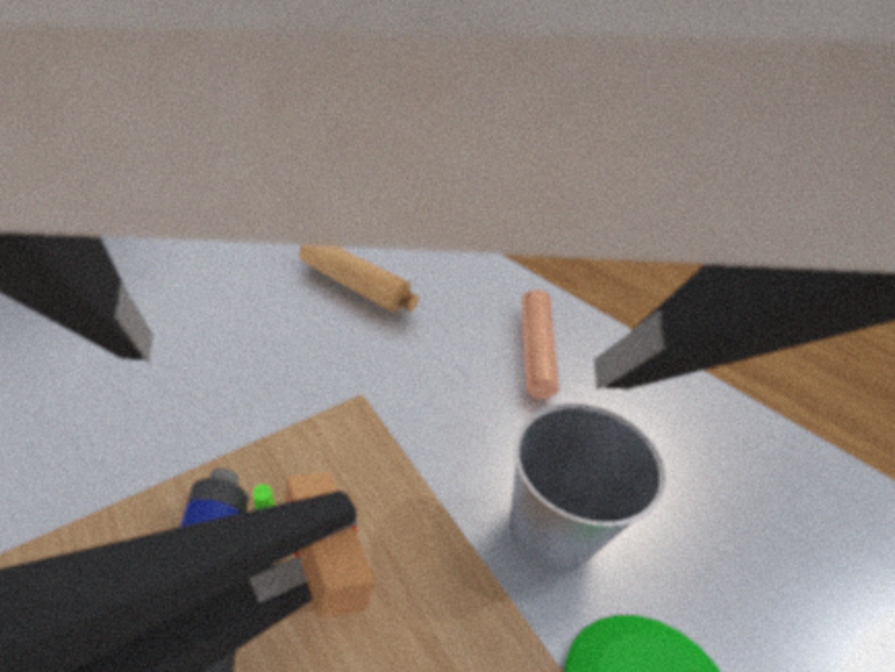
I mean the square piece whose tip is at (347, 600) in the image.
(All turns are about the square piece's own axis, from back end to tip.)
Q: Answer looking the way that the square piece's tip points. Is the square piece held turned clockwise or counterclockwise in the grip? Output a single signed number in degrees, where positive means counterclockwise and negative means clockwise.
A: 11.3
